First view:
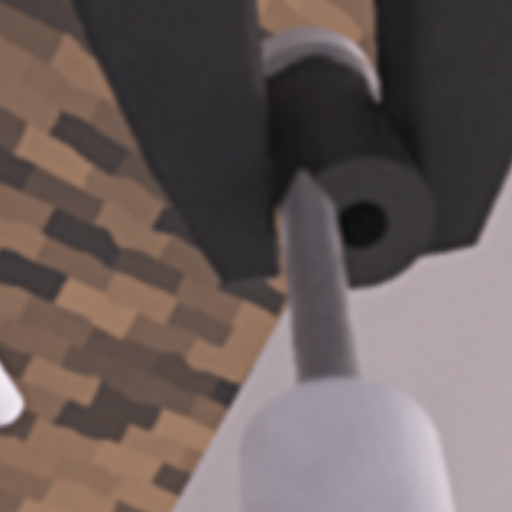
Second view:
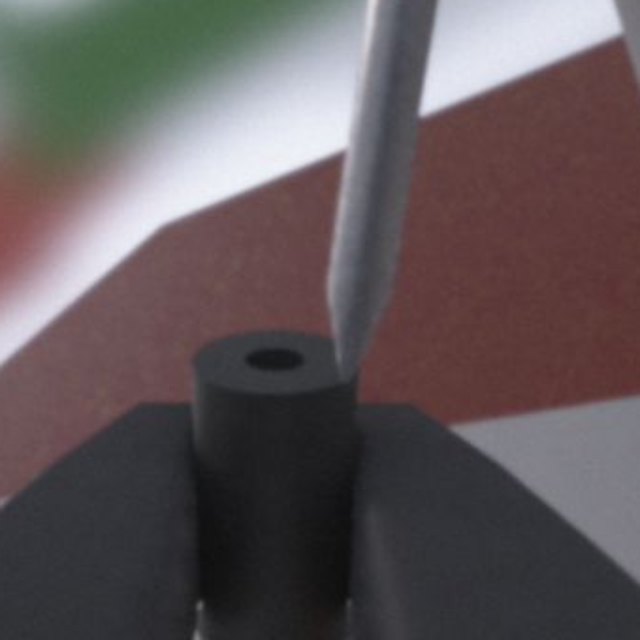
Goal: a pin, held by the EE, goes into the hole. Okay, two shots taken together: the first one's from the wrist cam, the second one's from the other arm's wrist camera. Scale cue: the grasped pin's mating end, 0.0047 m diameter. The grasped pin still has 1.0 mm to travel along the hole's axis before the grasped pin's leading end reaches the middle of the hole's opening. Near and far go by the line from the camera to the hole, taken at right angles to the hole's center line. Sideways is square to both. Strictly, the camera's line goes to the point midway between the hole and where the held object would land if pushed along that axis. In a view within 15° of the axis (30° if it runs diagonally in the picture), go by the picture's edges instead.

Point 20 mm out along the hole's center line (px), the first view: (413, 336)
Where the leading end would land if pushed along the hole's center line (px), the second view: (344, 392)
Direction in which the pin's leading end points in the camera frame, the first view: [0.08, -0.54, 0.84]
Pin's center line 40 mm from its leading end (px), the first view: (339, 469)
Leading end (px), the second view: (345, 381)

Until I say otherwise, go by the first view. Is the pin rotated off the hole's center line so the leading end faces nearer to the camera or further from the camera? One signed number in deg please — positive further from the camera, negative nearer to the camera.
-2

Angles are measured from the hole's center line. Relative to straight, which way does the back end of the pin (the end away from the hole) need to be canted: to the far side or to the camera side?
Camera side

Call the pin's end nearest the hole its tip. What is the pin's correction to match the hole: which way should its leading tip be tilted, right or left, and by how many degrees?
Left, 7 degrees

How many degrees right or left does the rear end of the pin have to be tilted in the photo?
7° right.
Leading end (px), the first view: (301, 173)
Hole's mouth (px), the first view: (361, 225)
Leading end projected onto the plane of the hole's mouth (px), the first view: (300, 168)

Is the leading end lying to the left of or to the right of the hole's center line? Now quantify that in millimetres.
Left, 3 mm

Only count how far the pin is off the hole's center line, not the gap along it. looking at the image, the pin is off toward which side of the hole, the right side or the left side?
the left side

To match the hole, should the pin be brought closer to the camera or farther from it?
Farther
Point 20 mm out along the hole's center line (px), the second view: (275, 110)
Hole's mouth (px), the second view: (275, 359)
